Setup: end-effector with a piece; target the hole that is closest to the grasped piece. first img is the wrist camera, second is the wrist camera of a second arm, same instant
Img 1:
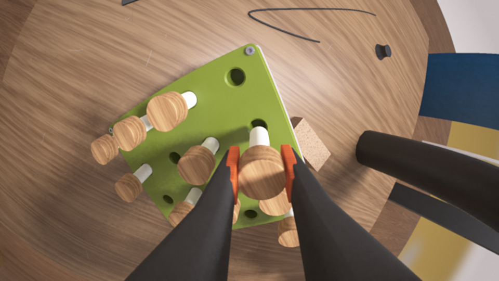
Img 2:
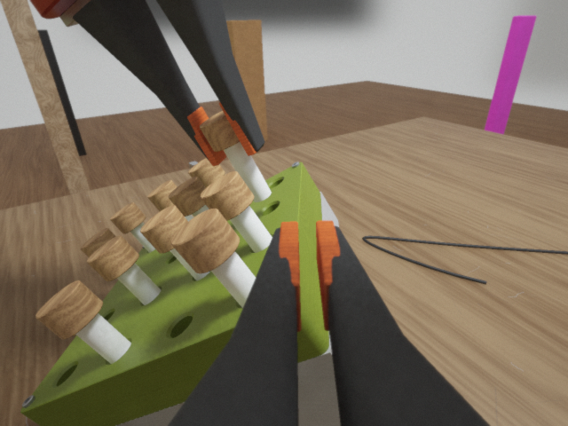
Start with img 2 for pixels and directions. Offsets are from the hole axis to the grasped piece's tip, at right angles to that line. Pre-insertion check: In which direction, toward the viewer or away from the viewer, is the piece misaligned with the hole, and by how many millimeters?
Toward the viewer, 2.5 mm
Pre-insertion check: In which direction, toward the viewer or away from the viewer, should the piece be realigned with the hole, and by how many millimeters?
Away from the viewer, 2.5 mm
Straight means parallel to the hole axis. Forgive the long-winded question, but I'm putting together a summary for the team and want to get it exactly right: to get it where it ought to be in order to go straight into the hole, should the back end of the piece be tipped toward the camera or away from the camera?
Away
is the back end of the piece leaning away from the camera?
no
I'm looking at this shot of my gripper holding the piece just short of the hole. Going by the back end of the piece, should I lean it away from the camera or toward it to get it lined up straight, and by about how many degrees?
Away from the camera, 5°
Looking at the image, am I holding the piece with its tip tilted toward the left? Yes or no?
Yes
